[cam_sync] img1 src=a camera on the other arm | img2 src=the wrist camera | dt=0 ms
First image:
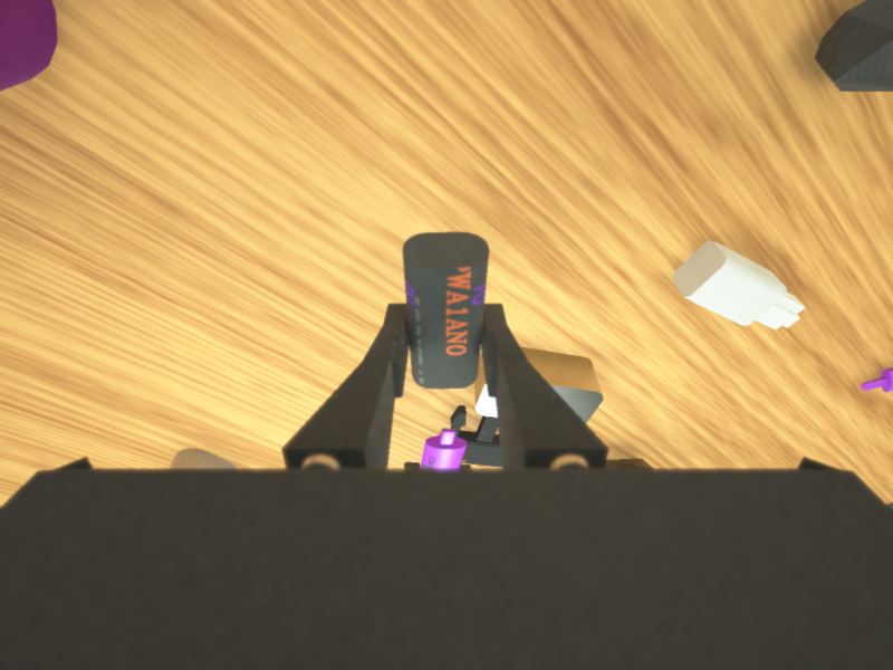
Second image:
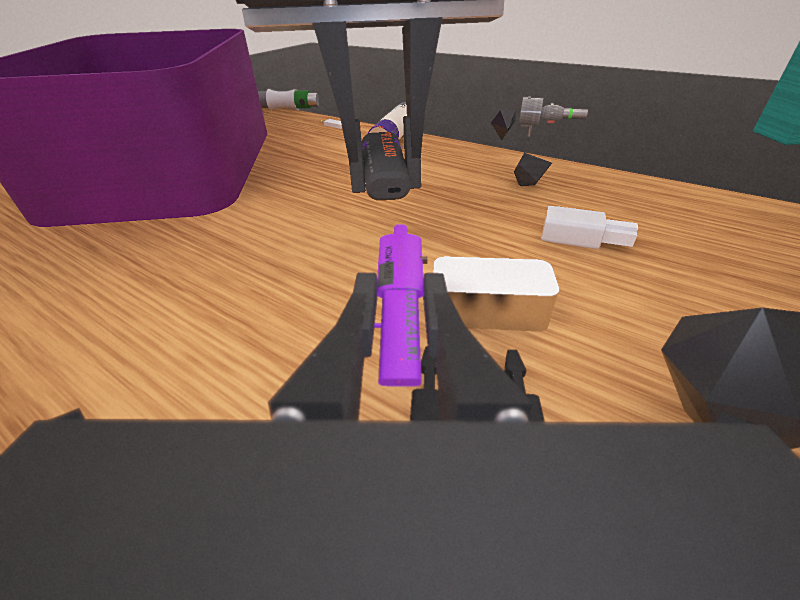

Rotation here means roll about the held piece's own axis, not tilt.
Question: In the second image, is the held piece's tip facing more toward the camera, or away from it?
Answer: away
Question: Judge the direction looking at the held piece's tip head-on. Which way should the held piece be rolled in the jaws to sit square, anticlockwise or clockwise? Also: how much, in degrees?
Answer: 0 degrees
